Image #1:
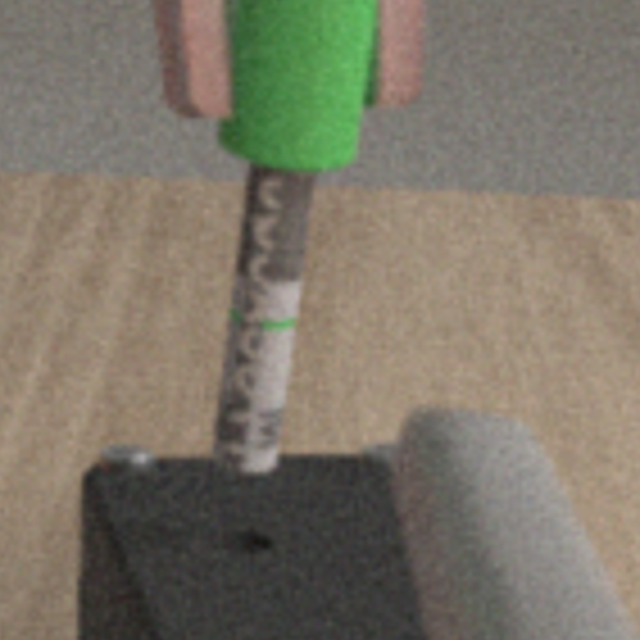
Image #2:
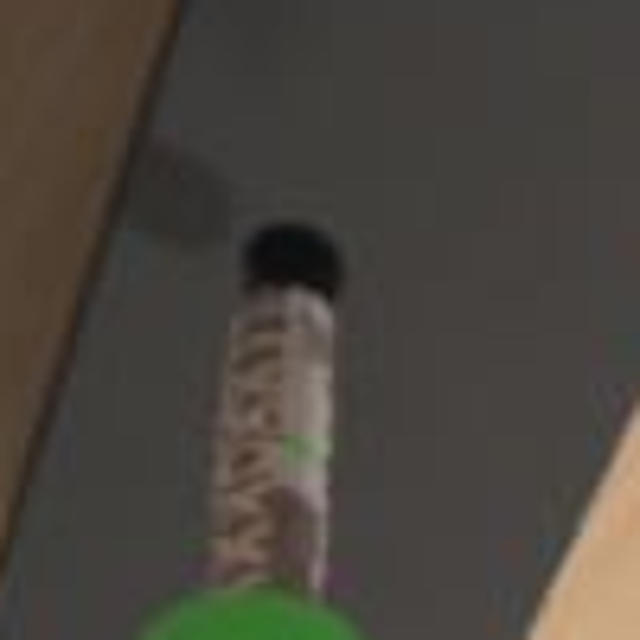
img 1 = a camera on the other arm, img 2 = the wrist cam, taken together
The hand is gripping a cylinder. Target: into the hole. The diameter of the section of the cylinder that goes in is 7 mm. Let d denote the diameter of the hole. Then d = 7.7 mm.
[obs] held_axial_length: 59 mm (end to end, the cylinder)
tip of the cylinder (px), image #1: (243, 459)
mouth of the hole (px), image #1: (239, 541)
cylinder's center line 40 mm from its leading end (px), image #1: (292, 98)
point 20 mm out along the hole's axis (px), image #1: (246, 359)
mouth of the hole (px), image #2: (290, 271)
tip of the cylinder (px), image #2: (283, 328)
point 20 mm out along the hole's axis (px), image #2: (269, 406)
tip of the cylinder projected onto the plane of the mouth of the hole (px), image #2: (292, 270)
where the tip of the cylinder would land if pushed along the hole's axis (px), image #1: (240, 541)
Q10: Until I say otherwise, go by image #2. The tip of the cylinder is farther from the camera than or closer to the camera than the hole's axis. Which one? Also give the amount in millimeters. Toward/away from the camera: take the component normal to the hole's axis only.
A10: closer, 0.1 mm
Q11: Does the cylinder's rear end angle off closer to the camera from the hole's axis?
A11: no
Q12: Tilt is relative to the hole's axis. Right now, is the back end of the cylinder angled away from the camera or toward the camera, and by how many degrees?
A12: Away from the camera, 8 degrees
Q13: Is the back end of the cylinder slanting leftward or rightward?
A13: It slants rightward.
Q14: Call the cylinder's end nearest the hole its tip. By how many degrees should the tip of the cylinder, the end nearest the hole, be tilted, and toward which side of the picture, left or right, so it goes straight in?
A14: 2° to the right
